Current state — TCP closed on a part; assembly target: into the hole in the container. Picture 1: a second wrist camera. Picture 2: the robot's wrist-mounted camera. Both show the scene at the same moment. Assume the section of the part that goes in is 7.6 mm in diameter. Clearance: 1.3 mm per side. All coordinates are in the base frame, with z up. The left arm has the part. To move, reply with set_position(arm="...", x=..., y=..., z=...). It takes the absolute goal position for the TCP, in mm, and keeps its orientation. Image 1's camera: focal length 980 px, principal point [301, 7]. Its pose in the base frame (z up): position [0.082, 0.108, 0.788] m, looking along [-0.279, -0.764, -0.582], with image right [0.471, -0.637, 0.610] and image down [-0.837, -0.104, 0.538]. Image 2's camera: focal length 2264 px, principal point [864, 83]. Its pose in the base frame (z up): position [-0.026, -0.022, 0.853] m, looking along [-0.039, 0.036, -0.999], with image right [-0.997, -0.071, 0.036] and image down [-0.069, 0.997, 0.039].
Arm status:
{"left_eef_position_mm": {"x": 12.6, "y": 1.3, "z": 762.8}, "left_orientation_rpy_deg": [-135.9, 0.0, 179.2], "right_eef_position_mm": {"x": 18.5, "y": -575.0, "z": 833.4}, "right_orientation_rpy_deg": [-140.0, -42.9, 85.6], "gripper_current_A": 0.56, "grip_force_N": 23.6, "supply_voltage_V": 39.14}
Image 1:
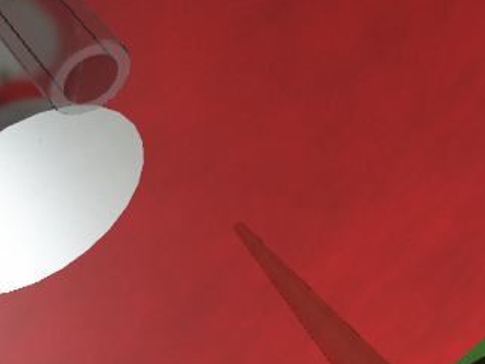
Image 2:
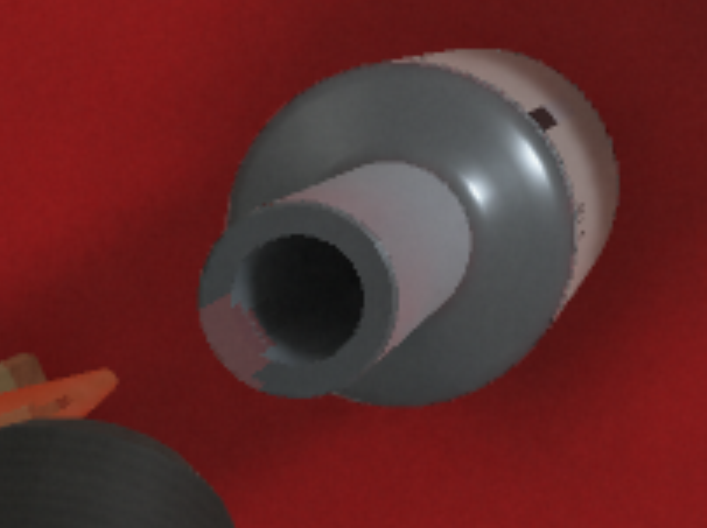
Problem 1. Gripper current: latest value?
0.56 A
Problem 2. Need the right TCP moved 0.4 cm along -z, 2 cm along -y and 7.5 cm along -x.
set_position(arm="right", x=-56.5, y=-595.0, z=829.4)
